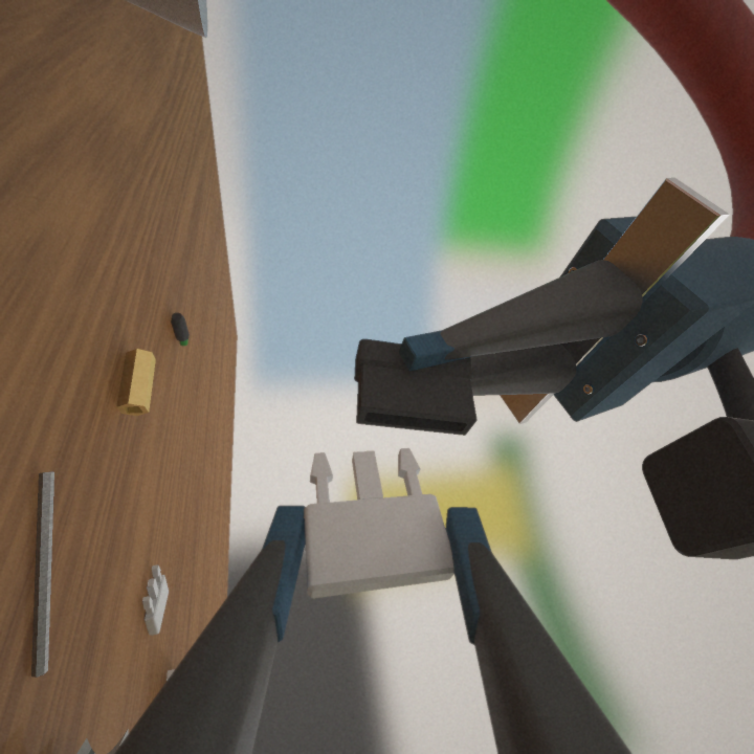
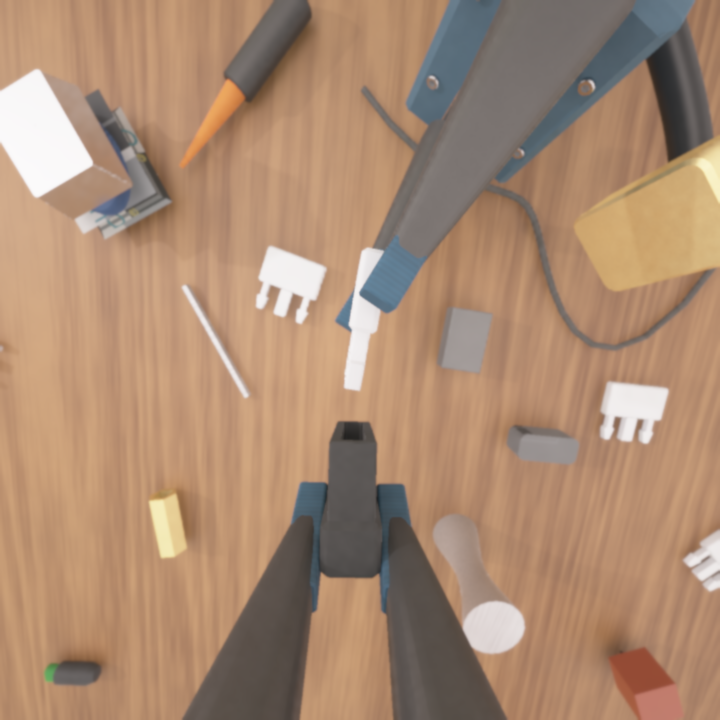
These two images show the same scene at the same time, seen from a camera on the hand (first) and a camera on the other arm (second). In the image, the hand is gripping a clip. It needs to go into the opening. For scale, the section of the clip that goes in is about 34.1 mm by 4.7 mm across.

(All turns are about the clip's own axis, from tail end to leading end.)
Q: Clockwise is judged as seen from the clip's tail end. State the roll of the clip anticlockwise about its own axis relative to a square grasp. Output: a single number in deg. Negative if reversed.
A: -8

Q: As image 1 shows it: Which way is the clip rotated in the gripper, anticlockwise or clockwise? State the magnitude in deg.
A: 8° clockwise
